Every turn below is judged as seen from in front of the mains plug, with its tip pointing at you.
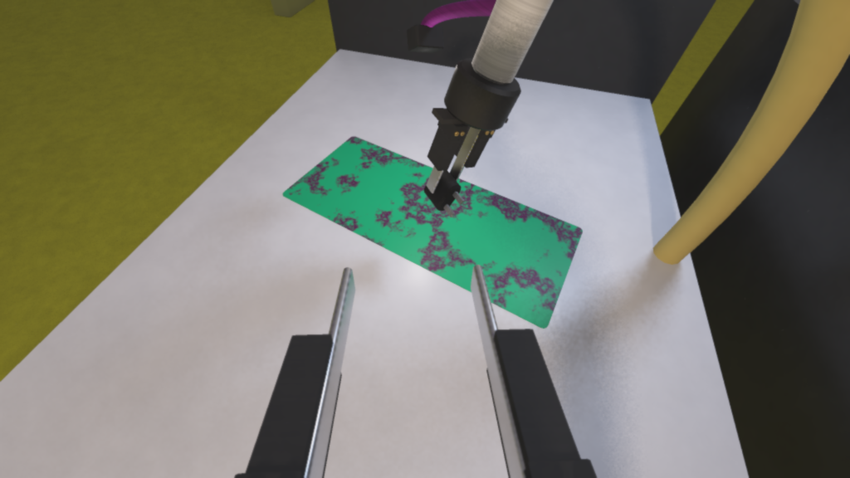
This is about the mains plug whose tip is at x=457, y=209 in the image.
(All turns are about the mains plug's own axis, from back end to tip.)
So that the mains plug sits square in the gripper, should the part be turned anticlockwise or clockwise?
Anticlockwise
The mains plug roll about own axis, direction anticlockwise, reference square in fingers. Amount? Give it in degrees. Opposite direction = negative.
-15
